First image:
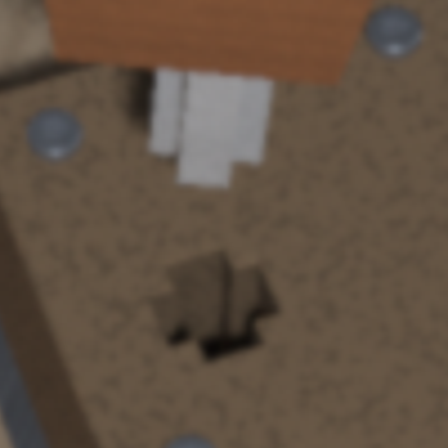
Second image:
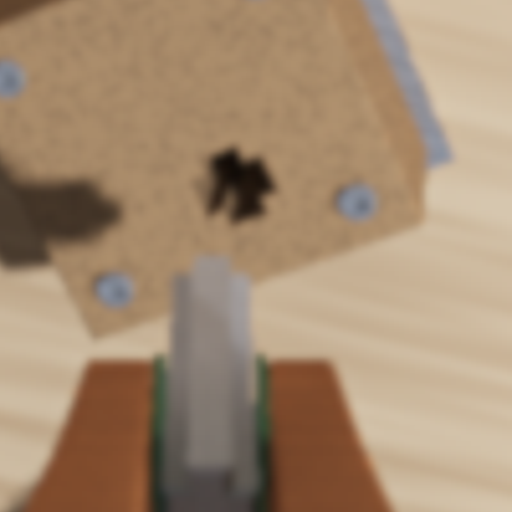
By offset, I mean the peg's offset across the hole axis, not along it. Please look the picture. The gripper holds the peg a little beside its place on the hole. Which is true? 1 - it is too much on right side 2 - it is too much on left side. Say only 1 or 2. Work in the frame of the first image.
2
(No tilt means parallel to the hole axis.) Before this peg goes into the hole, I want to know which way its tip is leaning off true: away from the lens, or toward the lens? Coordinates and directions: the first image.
Away from the lens
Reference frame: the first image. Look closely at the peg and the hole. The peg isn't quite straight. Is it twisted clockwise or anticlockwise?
clockwise
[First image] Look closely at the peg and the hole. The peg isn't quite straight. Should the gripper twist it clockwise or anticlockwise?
anticlockwise
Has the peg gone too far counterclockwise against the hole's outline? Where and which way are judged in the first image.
No
